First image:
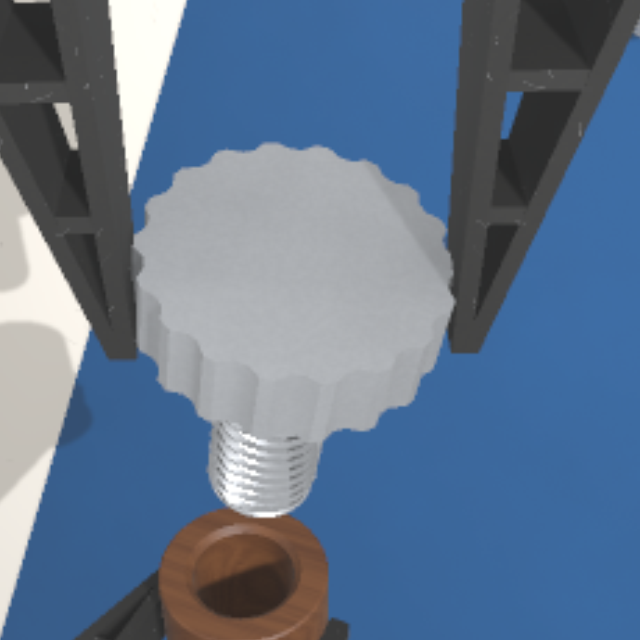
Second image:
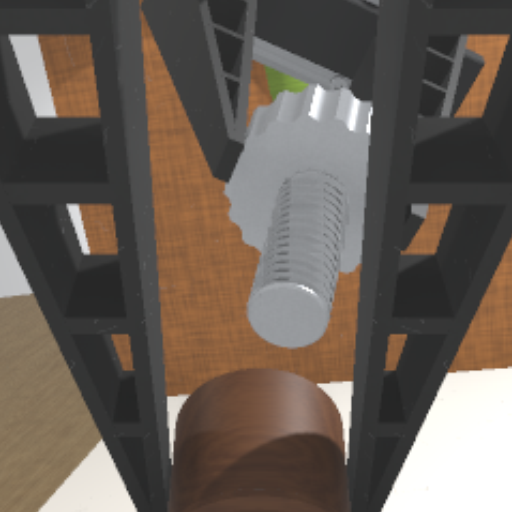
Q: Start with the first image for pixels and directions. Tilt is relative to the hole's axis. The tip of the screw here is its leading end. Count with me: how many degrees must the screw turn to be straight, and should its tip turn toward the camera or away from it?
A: 9 degrees, toward the camera.
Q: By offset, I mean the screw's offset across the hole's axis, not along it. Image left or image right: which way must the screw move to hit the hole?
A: Image left
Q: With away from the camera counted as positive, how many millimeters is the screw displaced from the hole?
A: -4.4 mm
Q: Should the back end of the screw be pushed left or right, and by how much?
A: Left, 7°
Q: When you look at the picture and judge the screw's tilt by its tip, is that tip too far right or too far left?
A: The tip is too far left.
